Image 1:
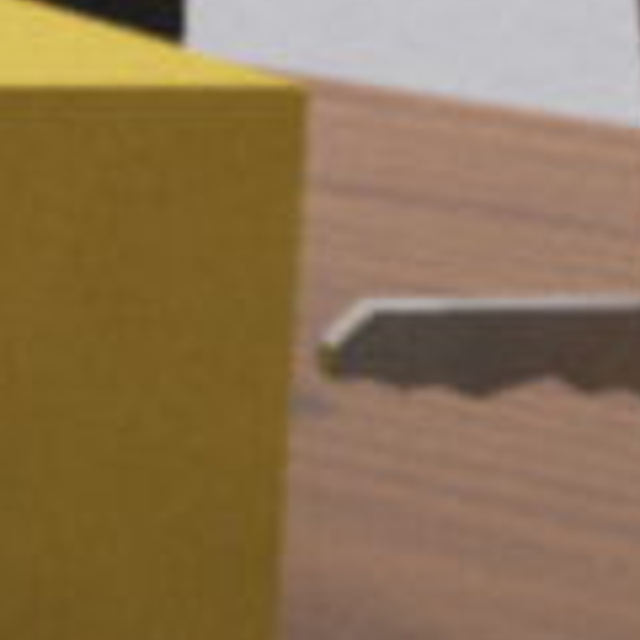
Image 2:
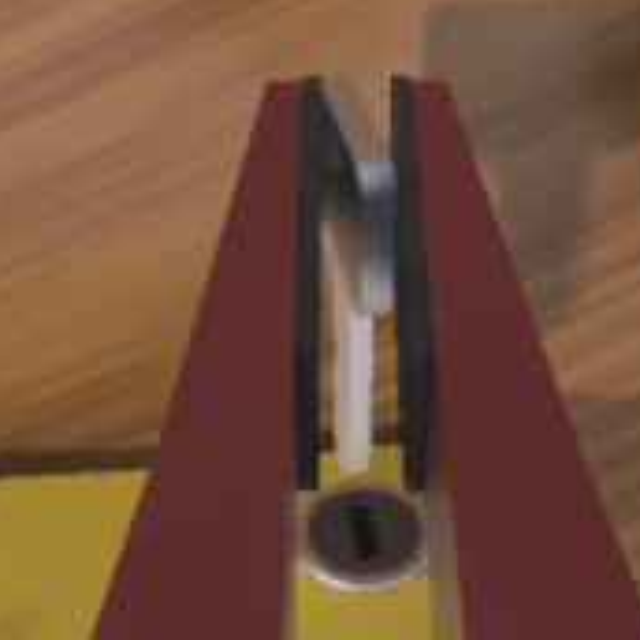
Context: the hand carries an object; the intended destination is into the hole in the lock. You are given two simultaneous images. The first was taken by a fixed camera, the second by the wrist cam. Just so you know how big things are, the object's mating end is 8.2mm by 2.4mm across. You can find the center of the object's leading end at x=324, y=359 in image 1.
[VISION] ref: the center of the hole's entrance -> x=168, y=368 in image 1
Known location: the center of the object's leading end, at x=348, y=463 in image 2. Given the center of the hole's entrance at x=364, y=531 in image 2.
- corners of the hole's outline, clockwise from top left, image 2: x=346, y=506, x=370, y=503, x=383, y=557, x=358, y=560
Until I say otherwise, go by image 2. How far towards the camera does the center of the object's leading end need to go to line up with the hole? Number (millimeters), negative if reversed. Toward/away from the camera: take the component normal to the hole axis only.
-0.4
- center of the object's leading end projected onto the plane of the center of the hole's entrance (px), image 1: x=156, y=362
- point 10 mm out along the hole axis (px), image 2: x=366, y=480
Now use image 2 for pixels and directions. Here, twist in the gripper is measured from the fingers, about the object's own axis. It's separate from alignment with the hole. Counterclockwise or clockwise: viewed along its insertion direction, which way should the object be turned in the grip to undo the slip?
It should be turned clockwise in the grip.
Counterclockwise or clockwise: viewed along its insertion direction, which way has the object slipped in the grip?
It has slipped counterclockwise in the grip.
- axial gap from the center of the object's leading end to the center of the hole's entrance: 13.5 mm
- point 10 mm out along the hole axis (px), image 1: x=294, y=365
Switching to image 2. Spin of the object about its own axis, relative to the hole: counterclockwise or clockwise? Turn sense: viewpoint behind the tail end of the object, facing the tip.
counterclockwise
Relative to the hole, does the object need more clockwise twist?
Yes.
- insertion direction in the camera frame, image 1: [-0.93, -0.03, -0.37]
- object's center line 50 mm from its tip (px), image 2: x=352, y=120
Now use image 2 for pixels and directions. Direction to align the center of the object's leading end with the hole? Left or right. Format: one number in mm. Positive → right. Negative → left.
2.1
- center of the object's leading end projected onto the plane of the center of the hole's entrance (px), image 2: x=347, y=533
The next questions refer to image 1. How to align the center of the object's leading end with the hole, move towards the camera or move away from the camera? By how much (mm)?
towards, 2.1 mm
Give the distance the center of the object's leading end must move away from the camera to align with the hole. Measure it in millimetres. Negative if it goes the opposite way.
-2.1
